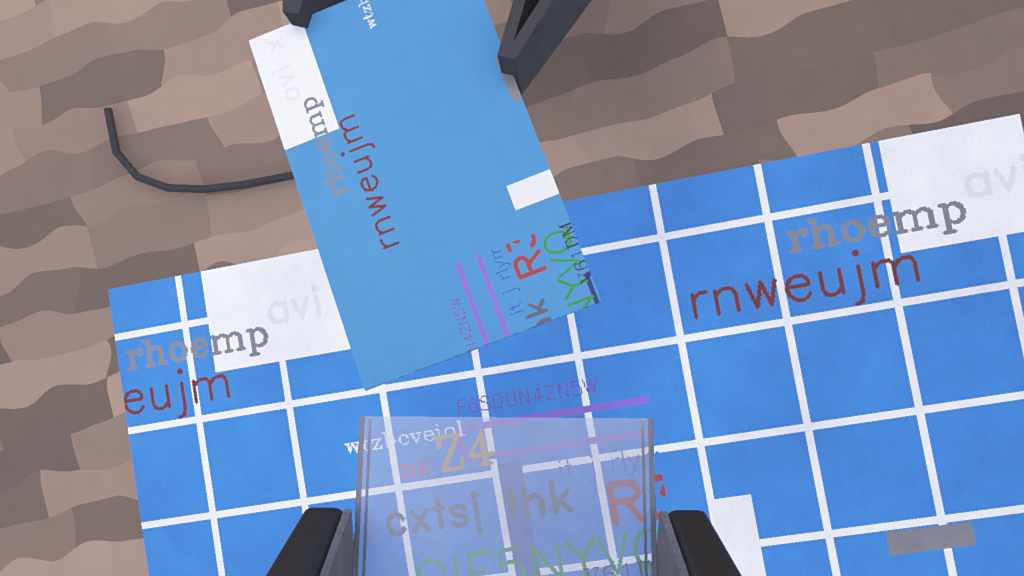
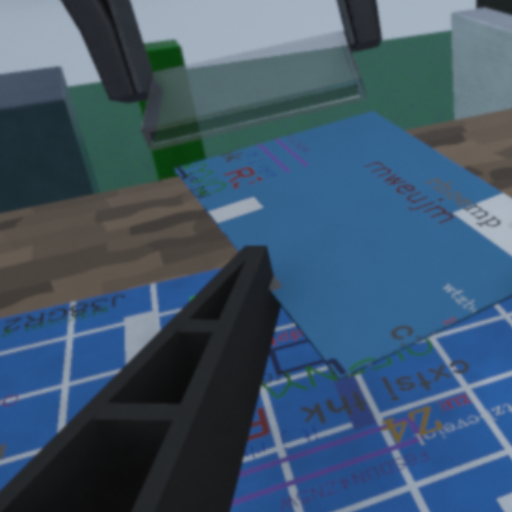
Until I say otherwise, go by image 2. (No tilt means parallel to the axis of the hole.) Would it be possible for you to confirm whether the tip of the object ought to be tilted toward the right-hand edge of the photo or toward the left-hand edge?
It ought to be tilted toward the right-hand edge.

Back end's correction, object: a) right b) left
b

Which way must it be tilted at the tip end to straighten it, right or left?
right

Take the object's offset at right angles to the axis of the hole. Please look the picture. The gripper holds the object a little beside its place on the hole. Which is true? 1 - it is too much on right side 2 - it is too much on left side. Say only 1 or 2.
1

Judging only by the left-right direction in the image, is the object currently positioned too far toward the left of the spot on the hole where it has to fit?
No

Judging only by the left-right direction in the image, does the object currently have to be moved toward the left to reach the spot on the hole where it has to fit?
Yes

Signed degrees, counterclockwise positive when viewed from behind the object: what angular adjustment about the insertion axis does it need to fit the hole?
+7.1

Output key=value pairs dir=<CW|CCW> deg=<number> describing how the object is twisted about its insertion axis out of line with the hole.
dir=CW deg=7.1

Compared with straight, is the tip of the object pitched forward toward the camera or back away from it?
The tip is pitched back away from the camera.

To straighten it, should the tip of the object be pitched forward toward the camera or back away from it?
The tip should be pitched forward toward the camera.

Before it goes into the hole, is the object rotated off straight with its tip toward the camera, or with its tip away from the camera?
It's rotated with its tip away from the camera.

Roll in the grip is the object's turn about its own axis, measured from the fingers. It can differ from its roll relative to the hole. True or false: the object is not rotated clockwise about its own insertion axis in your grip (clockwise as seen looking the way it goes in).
True
